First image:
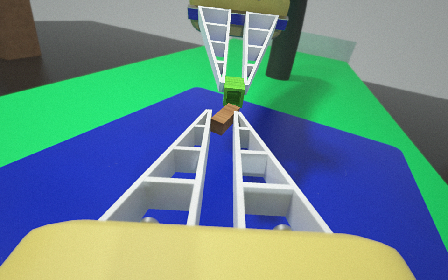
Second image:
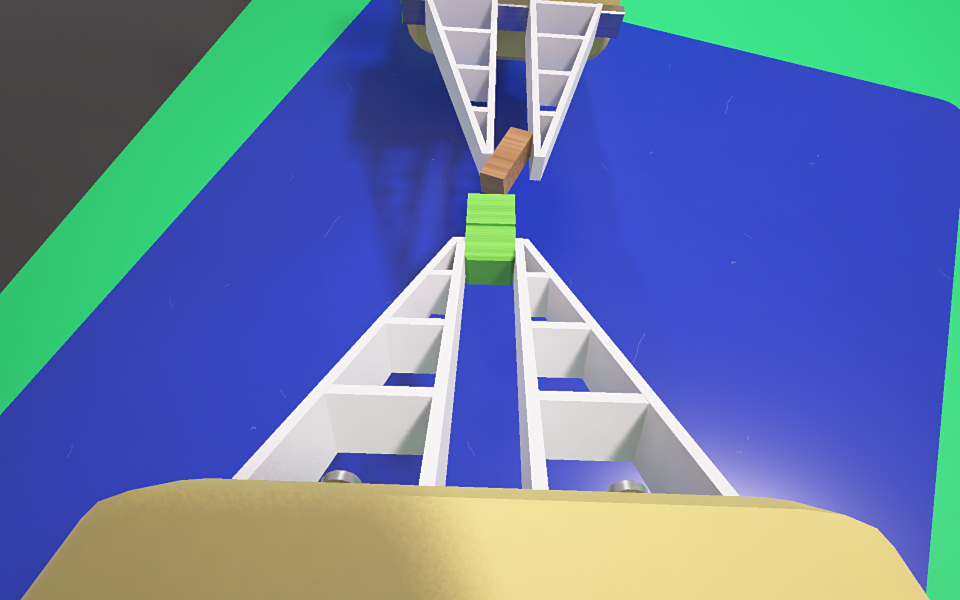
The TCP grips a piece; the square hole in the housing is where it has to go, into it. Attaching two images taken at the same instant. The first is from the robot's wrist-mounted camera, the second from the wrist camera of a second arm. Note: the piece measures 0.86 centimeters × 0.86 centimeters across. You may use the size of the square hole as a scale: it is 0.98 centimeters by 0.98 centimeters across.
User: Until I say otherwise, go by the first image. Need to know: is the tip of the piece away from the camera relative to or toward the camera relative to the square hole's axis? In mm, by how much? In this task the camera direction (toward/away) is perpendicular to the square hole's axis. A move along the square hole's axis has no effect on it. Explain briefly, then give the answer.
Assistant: The first image: tip at (233, 110), square hole at (233, 97)
The second image: tip at (492, 185), square hole at (491, 209)
Let g be the gap along the axis, d the offset away from the first image's camera, and s the offset to the right in the first image
s ≈ -0.5 mm
In the first image it looks 8.4 mm out along the axis: 0.41 g + 0.91 d = 8.4
In the second image it looks 7.9 mm out along the axis: 0.75 g - 0.66 d + 0.1 s = 7.9
Solving: g = 13.4 mm, d = 3.2 mm
Final answer: Away, 3.2 mm

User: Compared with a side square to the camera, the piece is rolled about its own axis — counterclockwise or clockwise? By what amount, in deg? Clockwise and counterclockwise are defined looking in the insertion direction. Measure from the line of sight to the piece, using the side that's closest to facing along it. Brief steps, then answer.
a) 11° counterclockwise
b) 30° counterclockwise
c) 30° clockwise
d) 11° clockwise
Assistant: Across its tip, its midline runs from (227, 108) to (238, 113)
Square to the camera, that would run from (228, 106) to (237, 115)
So it's rolled about 30° counterclockwise
Final answer: b

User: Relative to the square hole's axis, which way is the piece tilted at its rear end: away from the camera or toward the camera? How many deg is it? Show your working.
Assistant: Tip at (233, 110)
20 mm back along its center line: (219, 123)
If it were straight, that would be at (233, 126)
The difference has a component of 1.5 px toward the camera
At about 1.44 px/mm, that's 1.5 / 1.44 = 1.0 mm
Its rear end leans asin(1.0 / 20) = 3° that way, so its tip points away from the camera
Final answer: Toward, 3°

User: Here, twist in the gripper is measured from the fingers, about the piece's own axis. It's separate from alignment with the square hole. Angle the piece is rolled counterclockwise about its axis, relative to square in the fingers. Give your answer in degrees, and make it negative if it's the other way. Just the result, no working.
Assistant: -7

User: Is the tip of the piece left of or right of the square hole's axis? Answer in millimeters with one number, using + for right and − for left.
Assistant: -0.5

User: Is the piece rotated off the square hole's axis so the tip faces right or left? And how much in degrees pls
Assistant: Right, 24°

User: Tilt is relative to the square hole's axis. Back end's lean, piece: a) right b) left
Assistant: b
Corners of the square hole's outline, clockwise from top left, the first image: (227, 90), (241, 92), (239, 104), (225, 103)
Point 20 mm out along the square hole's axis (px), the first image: (233, 111)
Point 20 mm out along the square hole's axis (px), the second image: (492, 164)
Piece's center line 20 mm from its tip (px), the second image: (516, 148)
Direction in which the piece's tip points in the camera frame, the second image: [-0.44, 0.76, -0.48]
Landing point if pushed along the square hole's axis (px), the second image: (491, 216)
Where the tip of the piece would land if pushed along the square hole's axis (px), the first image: (232, 102)

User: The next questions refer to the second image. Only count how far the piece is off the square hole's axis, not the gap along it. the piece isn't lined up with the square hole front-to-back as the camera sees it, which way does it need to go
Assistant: forward, toward the camera

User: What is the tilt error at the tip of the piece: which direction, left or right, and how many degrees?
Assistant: Left, 24°

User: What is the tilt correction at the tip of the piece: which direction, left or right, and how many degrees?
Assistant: Right, 24°
